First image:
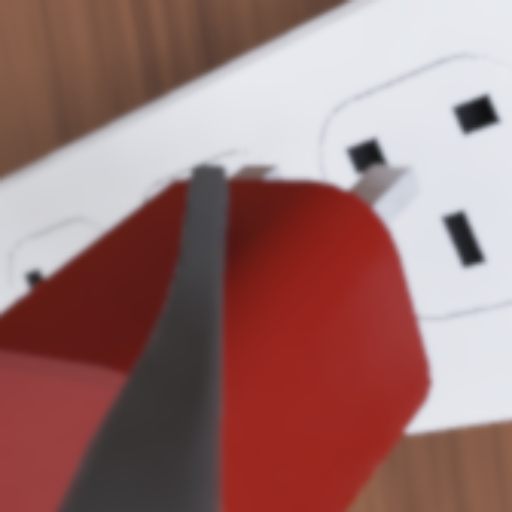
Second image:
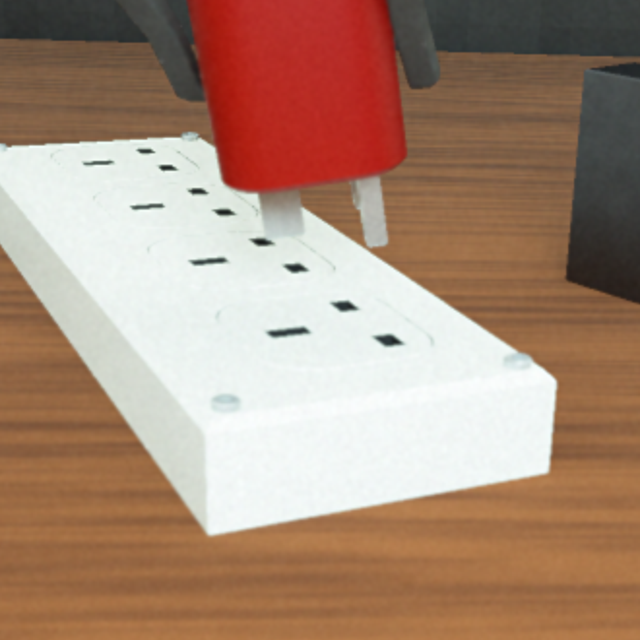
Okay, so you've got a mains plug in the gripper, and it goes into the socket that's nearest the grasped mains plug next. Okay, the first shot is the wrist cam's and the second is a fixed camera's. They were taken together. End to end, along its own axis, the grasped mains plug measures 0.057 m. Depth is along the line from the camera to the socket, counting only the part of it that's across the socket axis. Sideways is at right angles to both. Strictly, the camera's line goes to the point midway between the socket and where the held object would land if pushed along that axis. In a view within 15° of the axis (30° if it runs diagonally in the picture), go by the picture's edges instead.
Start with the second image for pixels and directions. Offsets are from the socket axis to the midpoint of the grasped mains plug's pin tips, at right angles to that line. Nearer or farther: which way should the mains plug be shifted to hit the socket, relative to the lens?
Nearer
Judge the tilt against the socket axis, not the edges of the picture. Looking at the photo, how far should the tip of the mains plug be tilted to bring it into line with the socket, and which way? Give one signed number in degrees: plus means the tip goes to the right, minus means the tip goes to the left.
-9°
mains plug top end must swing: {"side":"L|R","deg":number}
{"side":"R","deg":9}
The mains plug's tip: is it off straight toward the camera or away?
Away, by 5°.
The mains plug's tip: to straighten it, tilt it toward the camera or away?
Toward, by 5°.
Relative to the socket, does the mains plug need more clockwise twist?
No.
